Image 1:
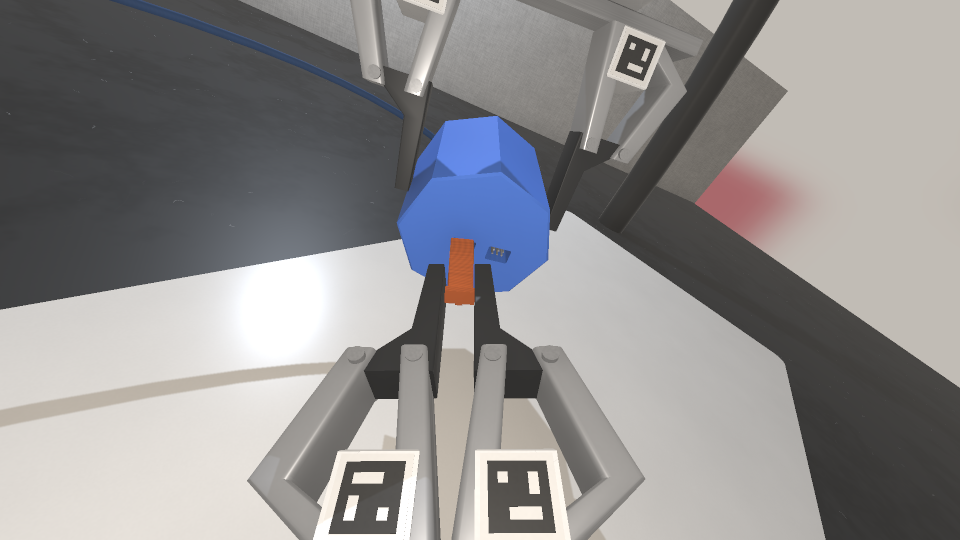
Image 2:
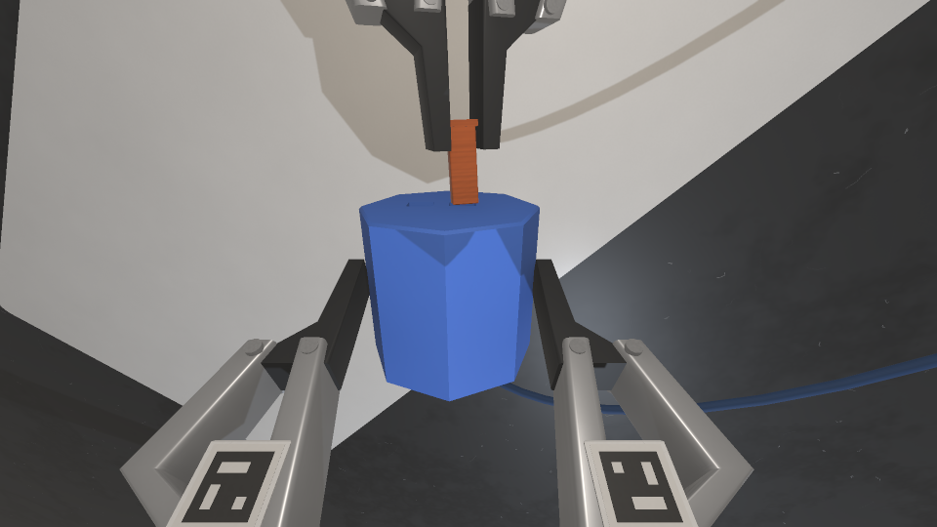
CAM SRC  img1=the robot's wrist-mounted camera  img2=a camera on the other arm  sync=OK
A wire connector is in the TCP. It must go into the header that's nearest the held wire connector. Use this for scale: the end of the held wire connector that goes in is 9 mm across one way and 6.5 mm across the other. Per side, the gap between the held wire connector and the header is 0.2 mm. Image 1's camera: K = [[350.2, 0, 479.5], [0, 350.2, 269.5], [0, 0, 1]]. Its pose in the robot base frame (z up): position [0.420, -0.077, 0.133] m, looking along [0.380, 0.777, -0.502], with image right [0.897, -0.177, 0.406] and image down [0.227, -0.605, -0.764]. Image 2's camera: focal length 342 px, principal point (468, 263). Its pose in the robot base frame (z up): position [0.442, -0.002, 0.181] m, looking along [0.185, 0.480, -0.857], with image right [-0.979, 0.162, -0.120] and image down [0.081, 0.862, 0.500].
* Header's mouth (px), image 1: (462, 246)
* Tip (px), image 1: (461, 244)
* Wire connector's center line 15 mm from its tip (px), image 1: (460, 272)
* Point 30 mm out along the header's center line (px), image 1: (458, 301)
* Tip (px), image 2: (464, 203)
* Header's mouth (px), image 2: (462, 203)
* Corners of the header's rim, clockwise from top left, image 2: (449, 201), (475, 201), (475, 206), (448, 206)
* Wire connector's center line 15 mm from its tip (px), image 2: (462, 158)
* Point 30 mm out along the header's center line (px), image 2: (461, 111)
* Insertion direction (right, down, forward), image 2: [0.00, 0.93, 0.37]
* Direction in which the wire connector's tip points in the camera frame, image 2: [0.05, 0.96, 0.29]
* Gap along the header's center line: 0.6 mm
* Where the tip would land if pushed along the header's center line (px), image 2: (464, 204)
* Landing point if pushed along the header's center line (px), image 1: (461, 243)
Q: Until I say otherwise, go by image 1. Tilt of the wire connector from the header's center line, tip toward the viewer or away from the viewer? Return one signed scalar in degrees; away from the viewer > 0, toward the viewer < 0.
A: -6
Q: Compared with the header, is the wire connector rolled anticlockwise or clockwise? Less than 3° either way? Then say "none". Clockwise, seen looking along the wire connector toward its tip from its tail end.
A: Anticlockwise
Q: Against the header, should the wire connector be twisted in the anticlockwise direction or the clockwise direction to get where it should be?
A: clockwise
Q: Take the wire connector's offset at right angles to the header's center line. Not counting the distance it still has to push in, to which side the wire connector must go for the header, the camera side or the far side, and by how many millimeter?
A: To the far side, 1.7 mm.
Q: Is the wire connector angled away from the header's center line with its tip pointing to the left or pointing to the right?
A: Left
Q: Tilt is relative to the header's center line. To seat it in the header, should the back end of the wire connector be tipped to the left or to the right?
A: left
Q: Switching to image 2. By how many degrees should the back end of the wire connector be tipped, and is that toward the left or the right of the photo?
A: 3°, toward the right.
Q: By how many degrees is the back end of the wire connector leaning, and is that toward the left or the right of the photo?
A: 3°, toward the left.
